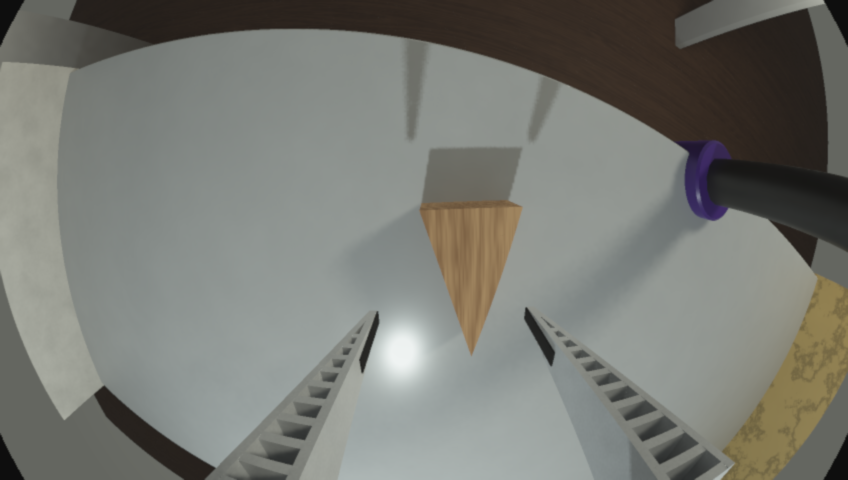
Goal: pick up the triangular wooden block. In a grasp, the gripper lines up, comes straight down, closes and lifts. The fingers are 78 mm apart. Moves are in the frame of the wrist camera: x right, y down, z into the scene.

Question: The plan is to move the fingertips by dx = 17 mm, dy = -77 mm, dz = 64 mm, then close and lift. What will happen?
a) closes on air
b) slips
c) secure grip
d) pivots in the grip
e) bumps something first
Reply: a

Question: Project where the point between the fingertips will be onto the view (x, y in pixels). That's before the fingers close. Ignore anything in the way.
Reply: (467, 190)

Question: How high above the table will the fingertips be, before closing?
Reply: 18 mm

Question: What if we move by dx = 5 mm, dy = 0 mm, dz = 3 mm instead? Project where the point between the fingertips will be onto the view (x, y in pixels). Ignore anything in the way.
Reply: (460, 314)

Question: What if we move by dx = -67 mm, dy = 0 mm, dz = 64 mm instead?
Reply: (355, 293)
